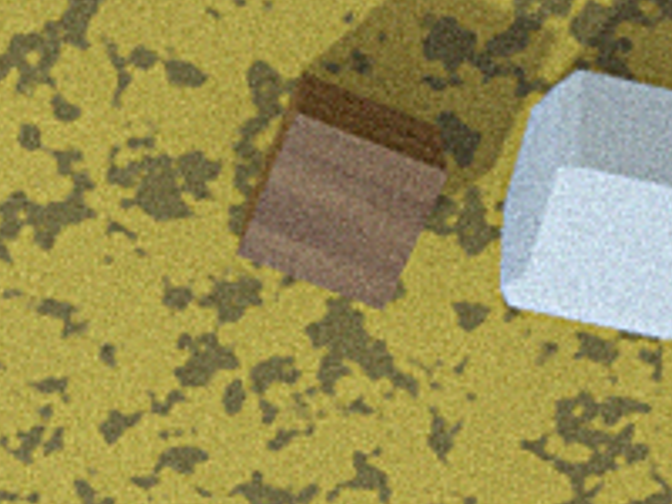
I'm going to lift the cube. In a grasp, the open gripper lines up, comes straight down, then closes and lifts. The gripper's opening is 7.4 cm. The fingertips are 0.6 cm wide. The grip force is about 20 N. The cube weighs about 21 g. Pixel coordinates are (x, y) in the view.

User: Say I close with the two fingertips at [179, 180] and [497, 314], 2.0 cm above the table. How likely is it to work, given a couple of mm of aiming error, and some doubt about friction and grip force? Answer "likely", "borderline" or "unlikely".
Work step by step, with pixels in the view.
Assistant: Way in: clear.
The fingers overlap it by 1.3 cm from their tips.
Width at the pads: 3.2 cm
Once gripped, the pads press on it about 5° from head-on.
Weight: about 21 g
Center of mass: [341, 188], 1.1 cm horizontally from the middle of where it's gripped
The pads can hold that.
Answer: likely
